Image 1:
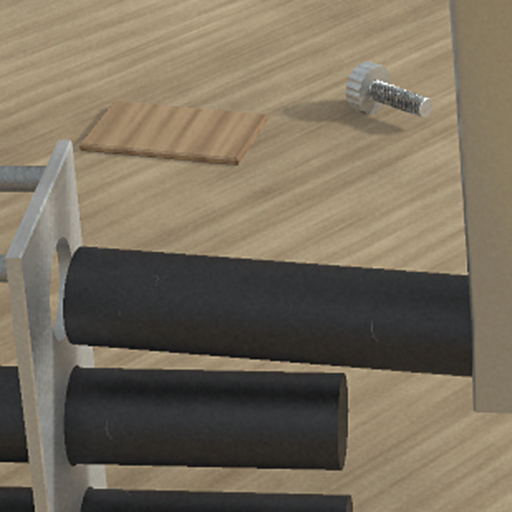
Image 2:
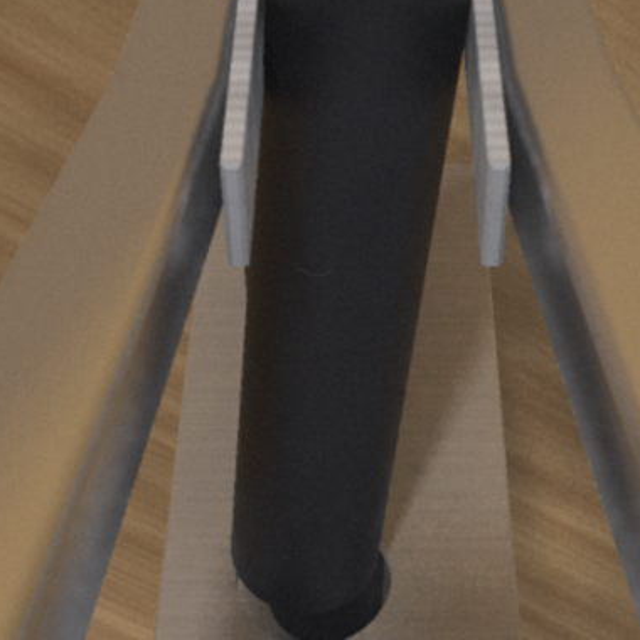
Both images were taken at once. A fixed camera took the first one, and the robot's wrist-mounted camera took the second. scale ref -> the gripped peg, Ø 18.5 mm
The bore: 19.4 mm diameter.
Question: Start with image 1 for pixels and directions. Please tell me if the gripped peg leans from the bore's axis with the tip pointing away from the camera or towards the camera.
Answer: Away
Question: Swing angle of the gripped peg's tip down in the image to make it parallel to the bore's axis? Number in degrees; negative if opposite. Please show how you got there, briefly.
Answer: Tip at (78, 295)
50 mm back along its center line: (339, 315)
If it were straight, that would be at (343, 300)
The difference has a component of 15.8 px down in the image
At about 5.43 px/mm, that's 15.8 / 5.43 = 2.9 mm
Its back end leans asin(2.9 / 50) = 3° that way, so its tip points up in the image
Answer: 3
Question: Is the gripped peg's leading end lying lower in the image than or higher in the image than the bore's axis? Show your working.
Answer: Tip at (78, 295), bore at (61, 288)
Gap along the axis ≈ 2.7 mm
Pushed straight in, it lands at (64, 295)
Its miss has a component of 6.4 px down in the image
Scale that way ≈ 5.36 px/mm
Offset = 6.4 / 5.36 = 1.2 mm
Answer: Lower
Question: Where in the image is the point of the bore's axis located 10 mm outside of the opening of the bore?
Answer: (114, 289)
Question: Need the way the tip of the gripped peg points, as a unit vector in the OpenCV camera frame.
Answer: [-0.99, -0.06, 0.16]
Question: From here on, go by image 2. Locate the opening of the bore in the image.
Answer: (314, 573)
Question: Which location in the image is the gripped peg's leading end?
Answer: (304, 546)
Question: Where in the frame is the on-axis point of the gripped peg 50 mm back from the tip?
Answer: (337, 265)
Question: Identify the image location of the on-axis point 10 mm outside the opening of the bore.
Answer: (312, 526)
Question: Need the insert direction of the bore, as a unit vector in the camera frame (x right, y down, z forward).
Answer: [0.00, 0.78, 0.62]
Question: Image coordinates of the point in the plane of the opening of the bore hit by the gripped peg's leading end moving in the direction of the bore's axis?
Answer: (305, 558)
